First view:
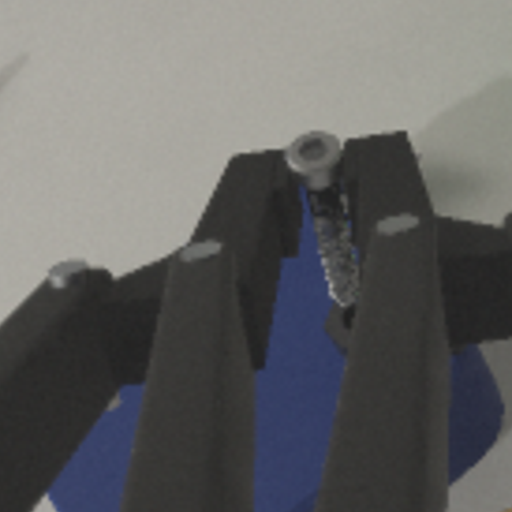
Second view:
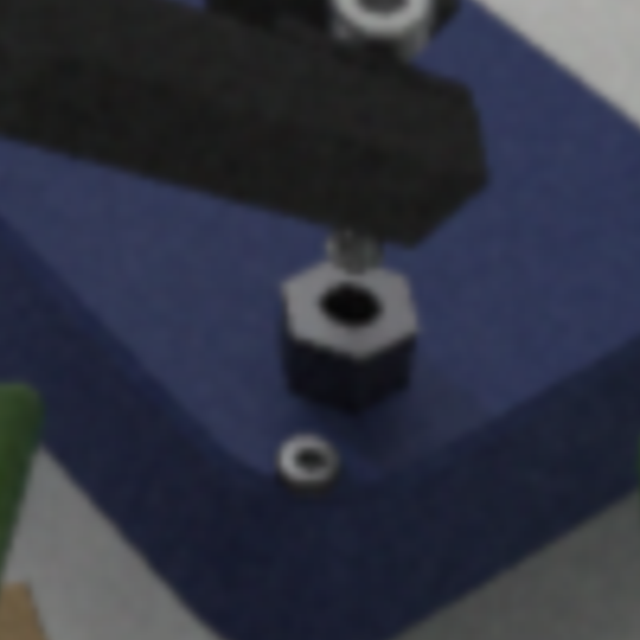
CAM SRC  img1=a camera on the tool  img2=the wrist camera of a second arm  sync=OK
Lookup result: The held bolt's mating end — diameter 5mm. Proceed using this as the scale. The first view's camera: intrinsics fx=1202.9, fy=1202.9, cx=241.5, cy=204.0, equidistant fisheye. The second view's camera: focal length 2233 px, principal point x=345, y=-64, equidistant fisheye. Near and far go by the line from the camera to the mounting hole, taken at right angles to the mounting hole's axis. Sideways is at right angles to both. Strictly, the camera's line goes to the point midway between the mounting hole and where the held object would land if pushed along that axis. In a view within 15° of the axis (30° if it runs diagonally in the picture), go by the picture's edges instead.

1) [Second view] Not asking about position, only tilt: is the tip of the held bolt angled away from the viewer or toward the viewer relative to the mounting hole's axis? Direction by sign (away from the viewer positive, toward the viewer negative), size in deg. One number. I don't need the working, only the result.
13

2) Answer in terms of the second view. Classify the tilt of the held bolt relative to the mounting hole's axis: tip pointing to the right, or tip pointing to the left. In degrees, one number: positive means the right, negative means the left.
1
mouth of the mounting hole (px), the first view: x=359, y=315
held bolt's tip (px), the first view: x=346, y=292
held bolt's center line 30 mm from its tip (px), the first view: x=317, y=168
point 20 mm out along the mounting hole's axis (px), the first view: x=313, y=240
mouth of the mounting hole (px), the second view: x=350, y=305
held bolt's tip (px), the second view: x=355, y=252
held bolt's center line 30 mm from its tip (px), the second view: x=378, y=28
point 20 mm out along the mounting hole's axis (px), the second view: x=372, y=131
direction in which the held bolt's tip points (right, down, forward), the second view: [-0.05, 0.67, 0.74]
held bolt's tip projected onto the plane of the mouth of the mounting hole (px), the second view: x=348, y=307
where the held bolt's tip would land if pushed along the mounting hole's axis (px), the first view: x=360, y=316

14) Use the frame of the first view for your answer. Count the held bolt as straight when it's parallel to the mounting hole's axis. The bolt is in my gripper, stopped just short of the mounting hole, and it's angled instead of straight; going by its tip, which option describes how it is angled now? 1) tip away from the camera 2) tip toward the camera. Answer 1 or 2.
1

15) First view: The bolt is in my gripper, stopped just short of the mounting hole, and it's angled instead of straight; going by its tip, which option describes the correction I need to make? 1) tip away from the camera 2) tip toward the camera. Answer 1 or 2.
2

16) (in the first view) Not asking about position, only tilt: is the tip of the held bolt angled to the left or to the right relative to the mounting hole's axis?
left

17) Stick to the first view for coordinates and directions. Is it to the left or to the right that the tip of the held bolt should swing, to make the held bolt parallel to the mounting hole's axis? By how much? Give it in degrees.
right, 11°
